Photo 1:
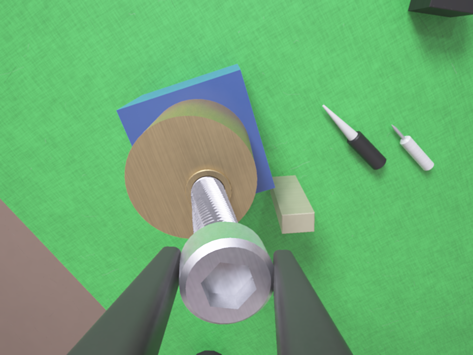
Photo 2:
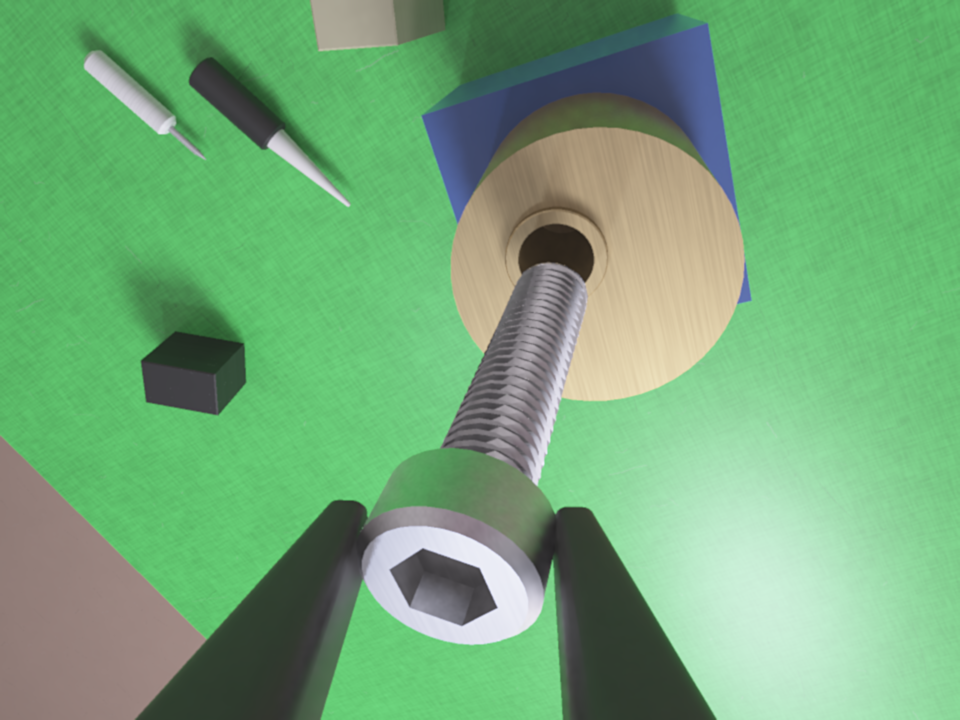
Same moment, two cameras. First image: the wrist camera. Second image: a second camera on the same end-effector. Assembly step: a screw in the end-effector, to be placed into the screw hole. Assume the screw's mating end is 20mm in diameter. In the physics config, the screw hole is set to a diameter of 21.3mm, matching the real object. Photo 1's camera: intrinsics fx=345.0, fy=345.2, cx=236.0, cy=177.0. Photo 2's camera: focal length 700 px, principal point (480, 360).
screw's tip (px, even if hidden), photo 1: (207, 192)
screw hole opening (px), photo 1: (208, 191)
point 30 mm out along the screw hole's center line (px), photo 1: (205, 213)
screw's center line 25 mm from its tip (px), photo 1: (210, 206)
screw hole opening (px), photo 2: (555, 260)
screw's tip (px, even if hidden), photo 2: (551, 294)
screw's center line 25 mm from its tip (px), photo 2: (533, 343)
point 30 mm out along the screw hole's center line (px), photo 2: (551, 303)
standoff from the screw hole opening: 1.26 cm
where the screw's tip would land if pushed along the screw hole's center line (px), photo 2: (553, 277)
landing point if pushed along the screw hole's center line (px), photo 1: (208, 184)
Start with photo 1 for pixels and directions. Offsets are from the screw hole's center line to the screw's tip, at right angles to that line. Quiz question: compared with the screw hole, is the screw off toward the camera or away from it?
Toward it
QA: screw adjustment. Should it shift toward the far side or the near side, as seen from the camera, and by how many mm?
Far side, 5.0 mm
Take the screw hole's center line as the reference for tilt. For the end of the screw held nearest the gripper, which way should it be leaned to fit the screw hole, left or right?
left
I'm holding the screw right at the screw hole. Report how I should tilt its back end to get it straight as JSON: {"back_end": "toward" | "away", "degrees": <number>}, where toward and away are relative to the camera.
{"back_end": "away", "degrees": 7}
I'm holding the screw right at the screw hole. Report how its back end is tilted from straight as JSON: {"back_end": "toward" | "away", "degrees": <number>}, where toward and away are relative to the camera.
{"back_end": "toward", "degrees": 7}
